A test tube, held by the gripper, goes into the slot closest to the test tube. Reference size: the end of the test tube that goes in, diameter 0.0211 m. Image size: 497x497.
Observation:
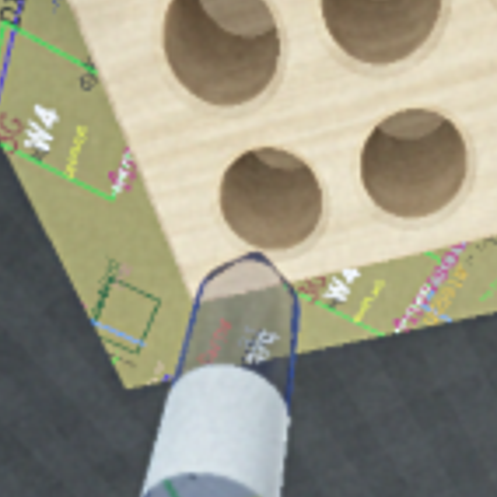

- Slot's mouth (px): (270,205)
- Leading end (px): (256,262)
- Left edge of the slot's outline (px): (218,192)
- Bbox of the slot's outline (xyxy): [217, 151, 321, 254]
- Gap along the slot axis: 25.2 mm
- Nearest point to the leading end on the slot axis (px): (260,258)
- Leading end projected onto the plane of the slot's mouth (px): (266,209)
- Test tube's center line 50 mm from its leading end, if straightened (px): (230,402)

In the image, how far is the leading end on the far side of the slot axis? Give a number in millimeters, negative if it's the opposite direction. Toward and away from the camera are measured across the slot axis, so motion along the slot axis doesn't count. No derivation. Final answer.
1.2
